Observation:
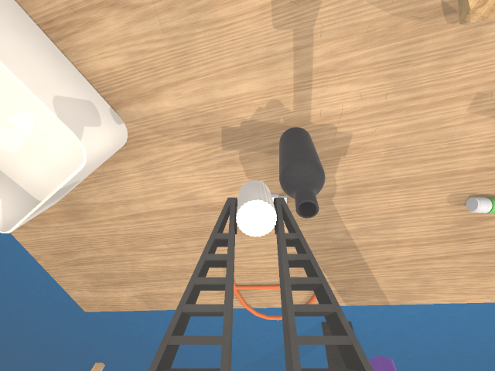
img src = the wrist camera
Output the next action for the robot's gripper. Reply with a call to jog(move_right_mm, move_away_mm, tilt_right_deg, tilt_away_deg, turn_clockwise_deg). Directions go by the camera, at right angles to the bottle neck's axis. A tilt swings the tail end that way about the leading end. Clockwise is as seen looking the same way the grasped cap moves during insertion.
jog(28.1, 11.5, -8, 11, 0)
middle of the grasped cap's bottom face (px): (254,195)
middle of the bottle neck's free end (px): (307,209)
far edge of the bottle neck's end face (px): (306,218)
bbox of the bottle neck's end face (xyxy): [296, 200, 319, 218]
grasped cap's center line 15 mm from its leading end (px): (255,206)
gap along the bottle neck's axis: 3.4 mm
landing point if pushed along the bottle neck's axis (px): (255,192)
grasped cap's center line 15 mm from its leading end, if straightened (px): (251,212)
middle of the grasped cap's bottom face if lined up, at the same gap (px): (308,213)
